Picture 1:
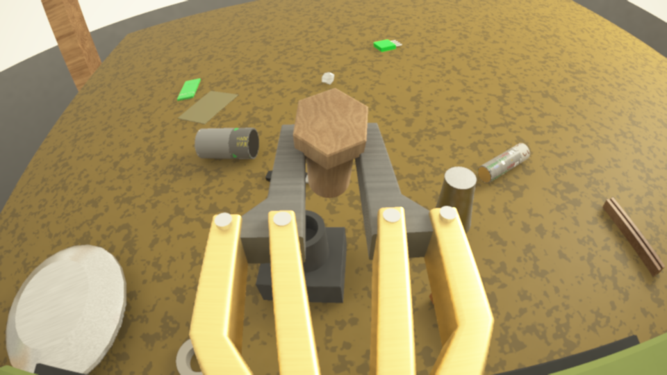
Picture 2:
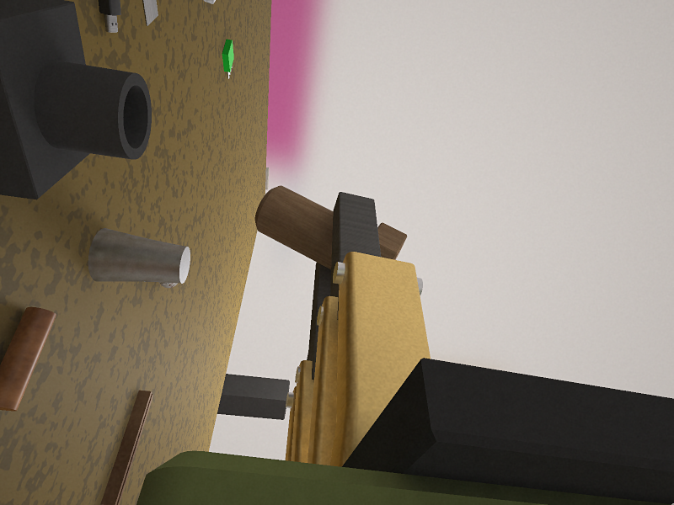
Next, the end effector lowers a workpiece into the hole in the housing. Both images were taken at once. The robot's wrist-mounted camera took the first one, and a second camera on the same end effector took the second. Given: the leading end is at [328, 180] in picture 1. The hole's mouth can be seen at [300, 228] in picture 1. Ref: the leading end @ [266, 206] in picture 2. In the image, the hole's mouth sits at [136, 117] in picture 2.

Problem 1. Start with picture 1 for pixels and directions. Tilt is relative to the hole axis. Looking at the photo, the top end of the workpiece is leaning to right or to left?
right

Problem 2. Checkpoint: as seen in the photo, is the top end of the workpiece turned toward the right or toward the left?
right

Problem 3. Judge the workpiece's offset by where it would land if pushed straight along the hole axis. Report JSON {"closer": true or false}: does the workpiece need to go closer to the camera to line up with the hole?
{"closer": false}

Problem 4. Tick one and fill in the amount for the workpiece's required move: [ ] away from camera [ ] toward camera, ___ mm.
Away from camera, 13.9 mm

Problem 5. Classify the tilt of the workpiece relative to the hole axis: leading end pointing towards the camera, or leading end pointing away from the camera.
away

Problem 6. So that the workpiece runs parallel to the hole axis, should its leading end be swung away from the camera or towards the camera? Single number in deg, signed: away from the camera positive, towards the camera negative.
-24
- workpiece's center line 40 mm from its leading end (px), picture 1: [331, 130]
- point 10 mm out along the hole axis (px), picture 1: [297, 216]
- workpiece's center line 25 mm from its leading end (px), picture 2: [331, 240]
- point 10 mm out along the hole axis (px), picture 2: [168, 122]
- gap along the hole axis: 43.2 mm
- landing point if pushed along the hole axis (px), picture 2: [133, 188]
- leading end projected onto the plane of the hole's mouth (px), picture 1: [337, 242]
